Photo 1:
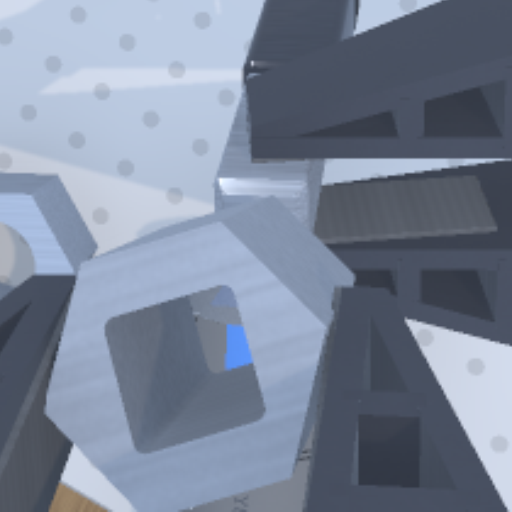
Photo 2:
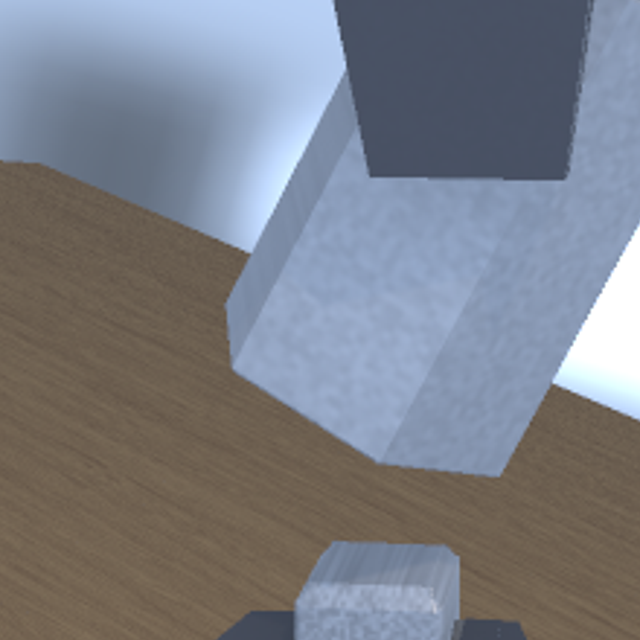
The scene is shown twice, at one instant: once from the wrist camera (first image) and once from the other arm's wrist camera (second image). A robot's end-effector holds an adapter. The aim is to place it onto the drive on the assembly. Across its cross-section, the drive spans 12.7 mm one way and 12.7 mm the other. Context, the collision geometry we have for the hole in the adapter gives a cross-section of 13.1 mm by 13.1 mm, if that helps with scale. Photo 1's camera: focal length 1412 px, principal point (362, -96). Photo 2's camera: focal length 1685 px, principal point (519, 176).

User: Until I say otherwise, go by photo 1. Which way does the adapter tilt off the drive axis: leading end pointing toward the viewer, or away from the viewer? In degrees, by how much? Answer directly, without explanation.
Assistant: 26.9 degrees away
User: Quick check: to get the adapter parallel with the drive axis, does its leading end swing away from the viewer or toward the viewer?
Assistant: Toward
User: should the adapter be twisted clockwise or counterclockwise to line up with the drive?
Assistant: clockwise
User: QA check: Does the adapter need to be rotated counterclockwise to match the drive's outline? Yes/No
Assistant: No
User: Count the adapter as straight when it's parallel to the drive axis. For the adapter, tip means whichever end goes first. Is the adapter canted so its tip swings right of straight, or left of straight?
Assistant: Right
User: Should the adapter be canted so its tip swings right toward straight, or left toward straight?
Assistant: Left
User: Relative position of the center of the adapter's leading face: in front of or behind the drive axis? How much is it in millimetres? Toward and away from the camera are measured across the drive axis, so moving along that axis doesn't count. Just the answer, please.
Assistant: 1.7 mm behind
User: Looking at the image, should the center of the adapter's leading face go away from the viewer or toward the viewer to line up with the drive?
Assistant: Toward
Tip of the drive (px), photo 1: (260, 226)
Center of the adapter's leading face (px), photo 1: (246, 307)
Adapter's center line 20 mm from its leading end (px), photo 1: (219, 333)
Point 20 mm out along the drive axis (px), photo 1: (238, 317)
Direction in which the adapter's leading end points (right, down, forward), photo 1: [0.06, 0.14, 0.99]
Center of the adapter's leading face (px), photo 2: (358, 391)
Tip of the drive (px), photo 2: (380, 563)
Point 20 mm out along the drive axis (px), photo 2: (378, 340)
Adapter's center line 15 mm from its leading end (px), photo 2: (438, 240)
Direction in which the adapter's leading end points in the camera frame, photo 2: [-0.47, 0.87, 0.17]
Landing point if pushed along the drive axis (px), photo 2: (359, 563)
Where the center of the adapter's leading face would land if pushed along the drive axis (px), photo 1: (262, 238)
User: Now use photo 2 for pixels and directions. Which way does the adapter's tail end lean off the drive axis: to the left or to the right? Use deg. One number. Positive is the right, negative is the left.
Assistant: +27.2
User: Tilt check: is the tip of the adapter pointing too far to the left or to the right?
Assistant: left
